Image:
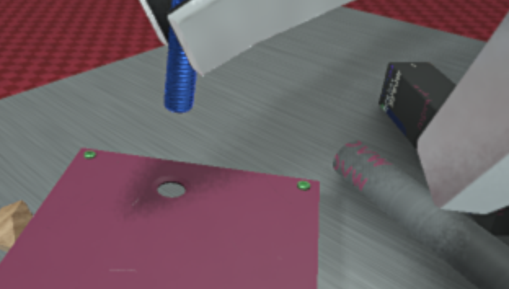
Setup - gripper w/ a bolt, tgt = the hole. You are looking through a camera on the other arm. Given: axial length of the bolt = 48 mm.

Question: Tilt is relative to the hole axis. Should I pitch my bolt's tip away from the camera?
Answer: No.

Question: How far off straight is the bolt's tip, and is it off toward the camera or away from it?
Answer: 8°, away from the camera

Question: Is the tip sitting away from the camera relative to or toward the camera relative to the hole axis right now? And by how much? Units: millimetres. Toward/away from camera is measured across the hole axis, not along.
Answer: Away, 1 mm

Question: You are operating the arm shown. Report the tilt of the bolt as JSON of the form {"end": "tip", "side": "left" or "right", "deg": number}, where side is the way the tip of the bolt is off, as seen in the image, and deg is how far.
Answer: {"end": "tip", "side": "left", "deg": 3}

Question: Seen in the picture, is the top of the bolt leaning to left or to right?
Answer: right
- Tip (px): (178, 105)
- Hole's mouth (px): (171, 186)
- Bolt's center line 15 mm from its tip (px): (182, 65)
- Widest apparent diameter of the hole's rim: 28 px
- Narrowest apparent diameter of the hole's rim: 16 px
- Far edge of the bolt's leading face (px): (178, 97)
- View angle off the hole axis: 55°
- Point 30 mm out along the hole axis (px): (173, 112)
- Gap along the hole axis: 32 mm
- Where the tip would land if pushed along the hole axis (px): (175, 185)
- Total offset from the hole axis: 2 mm
